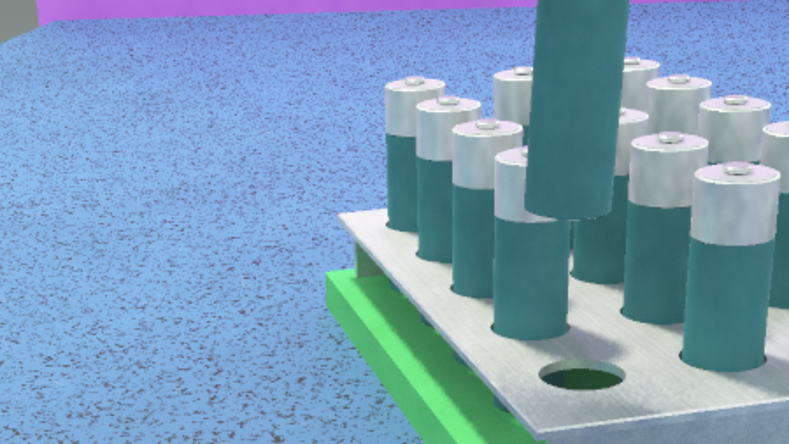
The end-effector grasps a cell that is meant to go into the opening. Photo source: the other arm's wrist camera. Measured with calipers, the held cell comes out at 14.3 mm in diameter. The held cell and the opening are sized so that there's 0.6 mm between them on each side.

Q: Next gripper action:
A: Tilt the cell's top 3° left, pivoting on its lower end. Shift the cell 3.5 mm right and 6.7 mm away from the camera. Then guide it straight in.
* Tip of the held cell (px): [567, 210]
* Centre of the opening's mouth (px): [582, 374]
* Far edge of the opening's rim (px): [582, 359]
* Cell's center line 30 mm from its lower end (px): [581, 22]
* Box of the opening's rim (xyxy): [538, 359, 626, 390]
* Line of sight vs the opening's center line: 69°
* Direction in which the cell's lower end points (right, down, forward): [0.01, 0.91, 0.42]
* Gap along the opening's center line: 31.9 mm
